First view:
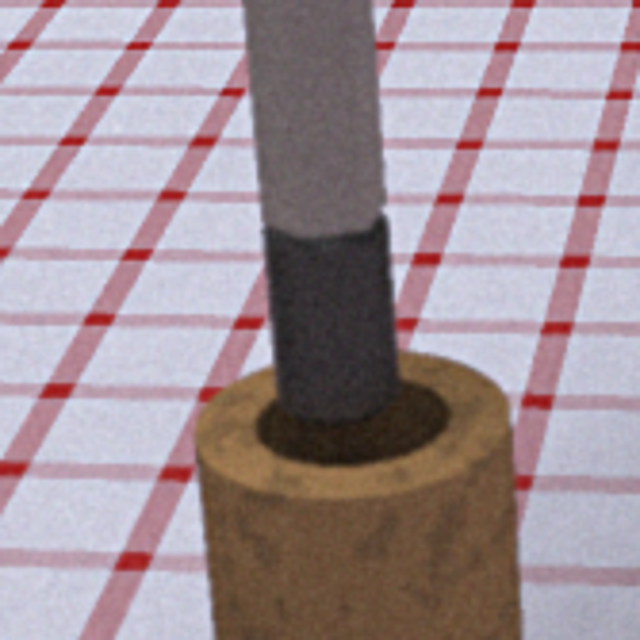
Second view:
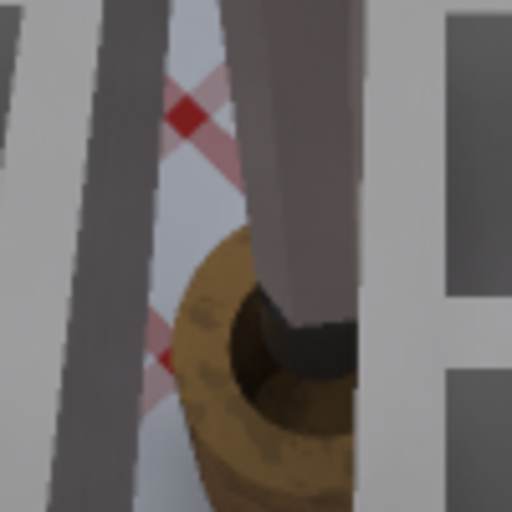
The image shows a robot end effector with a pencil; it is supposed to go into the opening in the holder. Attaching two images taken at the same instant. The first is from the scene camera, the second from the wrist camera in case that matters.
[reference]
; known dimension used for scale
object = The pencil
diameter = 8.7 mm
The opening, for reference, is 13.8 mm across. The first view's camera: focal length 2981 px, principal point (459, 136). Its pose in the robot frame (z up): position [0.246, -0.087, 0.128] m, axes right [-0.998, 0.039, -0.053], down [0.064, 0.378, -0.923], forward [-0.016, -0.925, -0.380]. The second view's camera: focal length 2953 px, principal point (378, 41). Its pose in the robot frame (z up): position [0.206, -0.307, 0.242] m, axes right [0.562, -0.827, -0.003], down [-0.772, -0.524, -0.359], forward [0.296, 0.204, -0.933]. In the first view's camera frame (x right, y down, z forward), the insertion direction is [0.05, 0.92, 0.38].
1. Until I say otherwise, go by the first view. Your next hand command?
It's lined up and straight, so guide it straight in.
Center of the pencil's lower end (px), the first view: (339, 404)
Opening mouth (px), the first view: (352, 419)
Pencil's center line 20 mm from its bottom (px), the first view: (318, 137)
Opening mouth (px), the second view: (322, 346)
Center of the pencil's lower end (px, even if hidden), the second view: (321, 327)
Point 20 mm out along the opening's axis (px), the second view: (316, 268)
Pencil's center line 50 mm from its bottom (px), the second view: (306, 94)
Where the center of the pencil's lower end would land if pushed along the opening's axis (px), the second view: (322, 333)
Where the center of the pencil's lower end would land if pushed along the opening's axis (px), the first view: (341, 424)
